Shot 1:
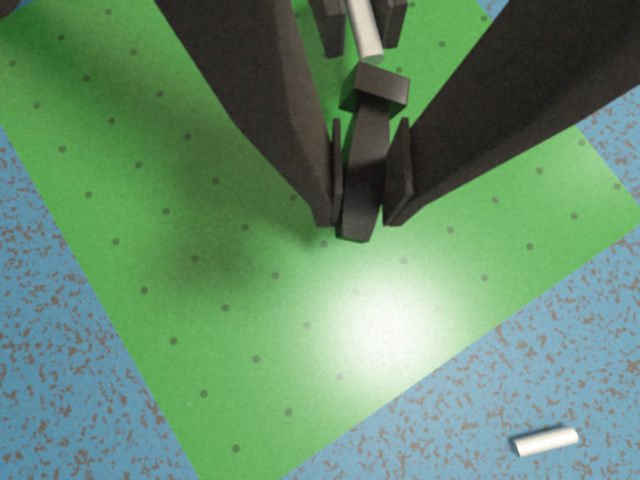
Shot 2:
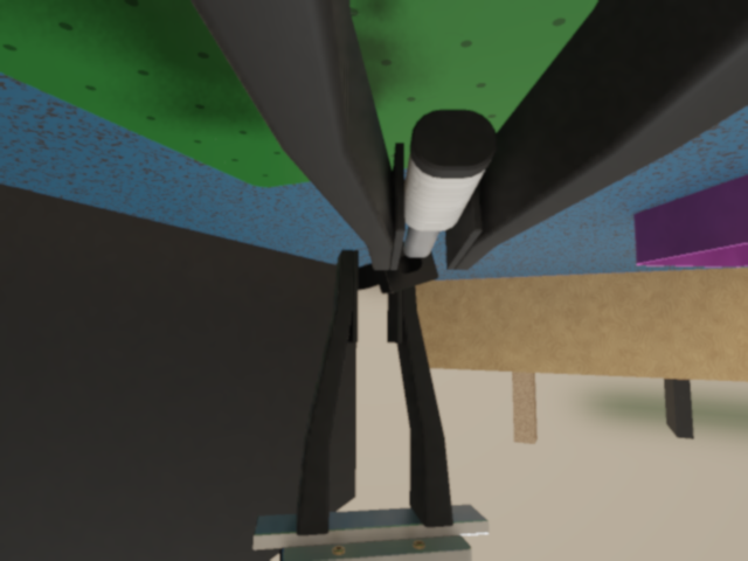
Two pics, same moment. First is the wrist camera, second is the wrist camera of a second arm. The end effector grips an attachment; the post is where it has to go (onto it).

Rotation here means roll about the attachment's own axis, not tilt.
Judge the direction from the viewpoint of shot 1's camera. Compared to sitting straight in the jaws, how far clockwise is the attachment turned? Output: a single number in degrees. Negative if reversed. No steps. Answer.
18
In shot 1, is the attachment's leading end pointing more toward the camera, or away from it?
away
